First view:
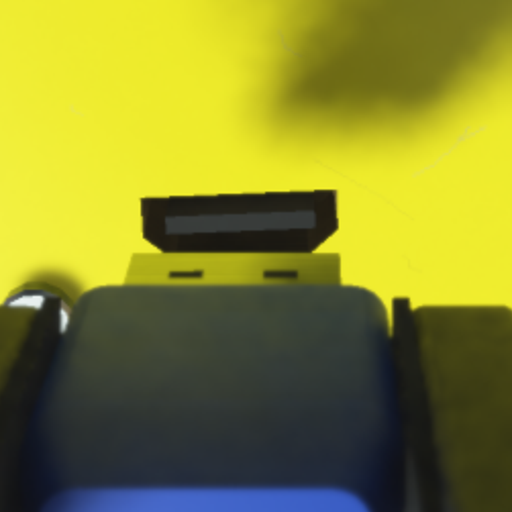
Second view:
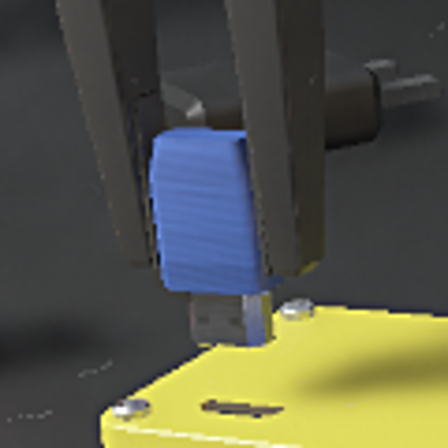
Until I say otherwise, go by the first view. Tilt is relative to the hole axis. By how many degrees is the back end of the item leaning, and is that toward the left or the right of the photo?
2°, toward the left.
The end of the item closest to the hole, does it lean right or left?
It leans right.
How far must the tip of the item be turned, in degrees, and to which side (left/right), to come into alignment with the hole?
2 degrees, left
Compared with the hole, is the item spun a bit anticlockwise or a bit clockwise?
clockwise
